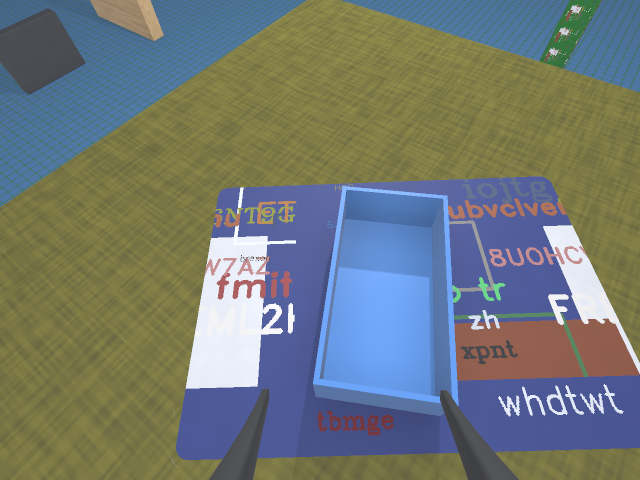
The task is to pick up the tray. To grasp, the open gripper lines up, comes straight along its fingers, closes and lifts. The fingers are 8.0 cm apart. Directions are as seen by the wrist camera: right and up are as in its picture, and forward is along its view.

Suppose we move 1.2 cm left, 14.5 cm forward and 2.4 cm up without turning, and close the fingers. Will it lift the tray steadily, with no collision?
Yes

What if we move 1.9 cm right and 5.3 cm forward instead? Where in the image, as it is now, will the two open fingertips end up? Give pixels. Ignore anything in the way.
[312, 357] and [442, 357]

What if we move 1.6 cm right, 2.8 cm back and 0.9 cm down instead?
[298, 446] and [504, 448]

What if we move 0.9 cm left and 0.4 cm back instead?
[248, 397] and [423, 398]

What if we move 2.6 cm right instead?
[324, 392] and [496, 394]
